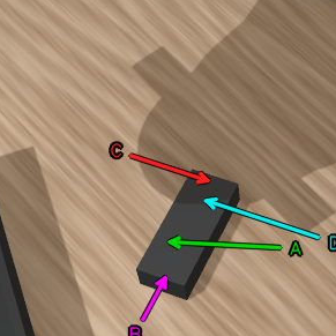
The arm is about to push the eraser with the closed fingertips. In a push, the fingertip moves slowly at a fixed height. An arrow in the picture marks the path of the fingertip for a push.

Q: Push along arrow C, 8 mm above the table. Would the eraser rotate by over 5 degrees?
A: Yes
